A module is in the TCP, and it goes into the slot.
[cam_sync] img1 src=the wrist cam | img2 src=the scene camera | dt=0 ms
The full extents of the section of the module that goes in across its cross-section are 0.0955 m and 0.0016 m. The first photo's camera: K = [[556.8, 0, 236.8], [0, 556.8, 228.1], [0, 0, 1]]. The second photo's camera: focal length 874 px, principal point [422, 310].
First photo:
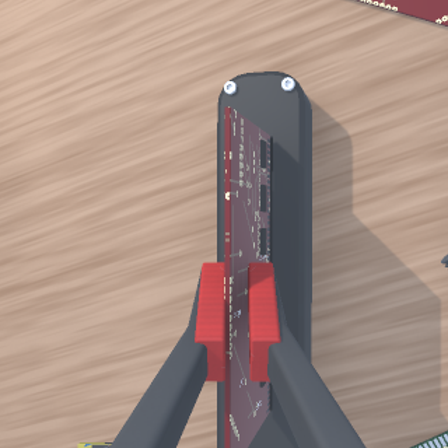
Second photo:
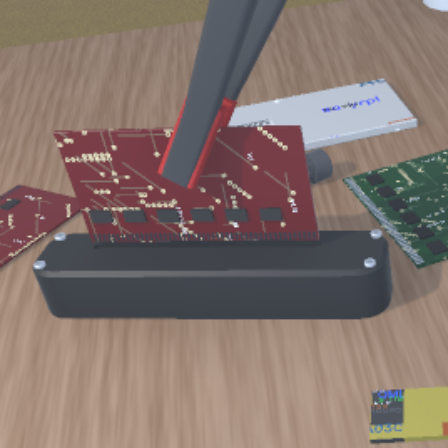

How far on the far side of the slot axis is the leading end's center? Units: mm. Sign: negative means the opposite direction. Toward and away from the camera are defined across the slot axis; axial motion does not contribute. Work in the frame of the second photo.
0
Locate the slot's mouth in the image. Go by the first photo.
[269, 273]
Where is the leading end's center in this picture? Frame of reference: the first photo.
[267, 274]
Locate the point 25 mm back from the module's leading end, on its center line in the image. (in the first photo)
[250, 282]
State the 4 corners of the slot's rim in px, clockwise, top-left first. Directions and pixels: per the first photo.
[266, 141], [272, 141], [272, 405], [265, 405]
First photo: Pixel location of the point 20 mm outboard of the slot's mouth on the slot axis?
[256, 279]
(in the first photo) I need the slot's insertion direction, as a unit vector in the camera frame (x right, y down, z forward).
[0.25, -0.01, 0.97]
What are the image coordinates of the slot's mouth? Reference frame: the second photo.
[206, 245]
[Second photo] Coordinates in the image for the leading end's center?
[204, 239]
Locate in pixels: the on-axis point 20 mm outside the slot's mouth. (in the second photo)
[195, 203]
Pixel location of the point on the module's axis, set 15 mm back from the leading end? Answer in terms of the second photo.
[196, 208]
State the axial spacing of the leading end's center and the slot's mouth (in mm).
3
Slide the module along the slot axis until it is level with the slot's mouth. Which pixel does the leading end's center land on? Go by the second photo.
[206, 245]
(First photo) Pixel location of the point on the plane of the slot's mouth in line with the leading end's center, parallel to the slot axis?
[269, 273]
